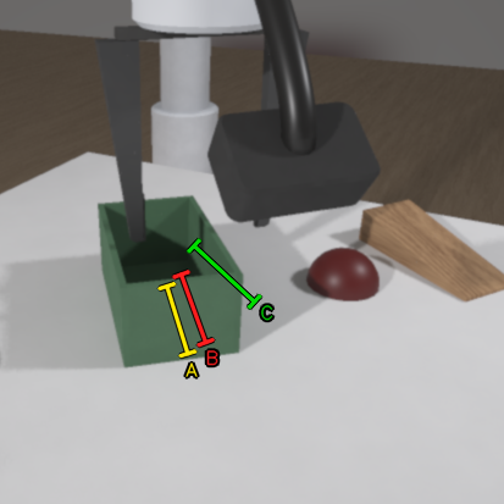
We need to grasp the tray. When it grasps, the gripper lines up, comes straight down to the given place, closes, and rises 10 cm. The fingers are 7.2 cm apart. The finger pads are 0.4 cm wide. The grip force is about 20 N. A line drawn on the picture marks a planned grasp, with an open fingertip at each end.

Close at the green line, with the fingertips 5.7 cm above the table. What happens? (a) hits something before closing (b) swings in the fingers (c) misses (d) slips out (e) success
c
